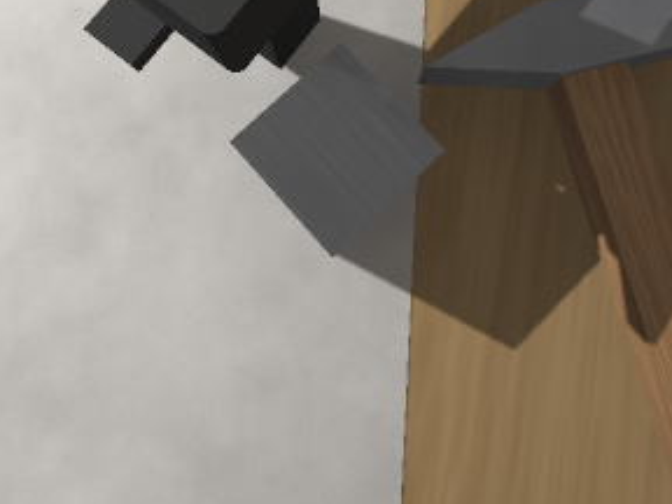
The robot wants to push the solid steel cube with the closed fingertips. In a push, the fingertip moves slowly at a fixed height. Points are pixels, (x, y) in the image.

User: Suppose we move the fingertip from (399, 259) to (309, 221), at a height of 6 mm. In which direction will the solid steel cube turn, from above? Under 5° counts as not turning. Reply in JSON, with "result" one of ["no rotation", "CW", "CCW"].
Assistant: {"result": "CW"}
